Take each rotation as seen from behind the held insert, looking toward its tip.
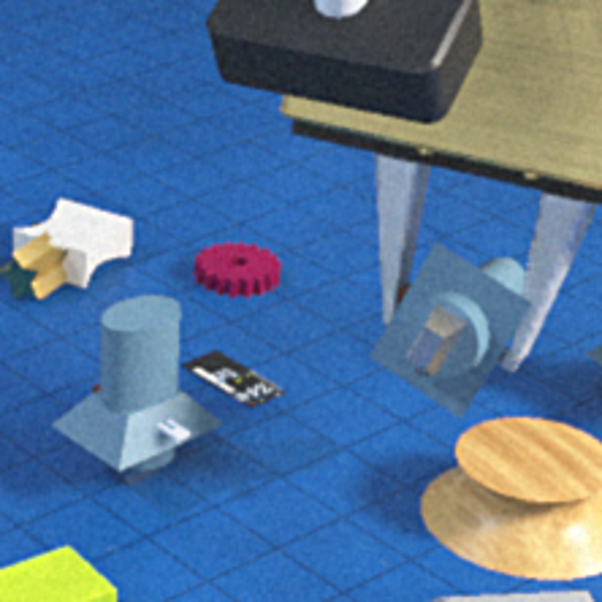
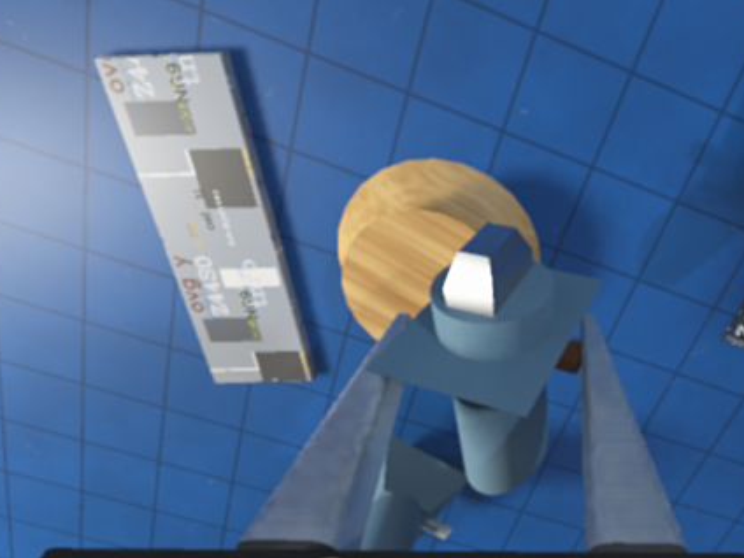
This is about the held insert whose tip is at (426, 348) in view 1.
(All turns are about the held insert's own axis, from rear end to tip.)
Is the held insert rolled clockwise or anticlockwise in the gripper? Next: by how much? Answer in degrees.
anticlockwise, 20.2°
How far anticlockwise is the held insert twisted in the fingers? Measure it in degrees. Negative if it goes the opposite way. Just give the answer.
20.2
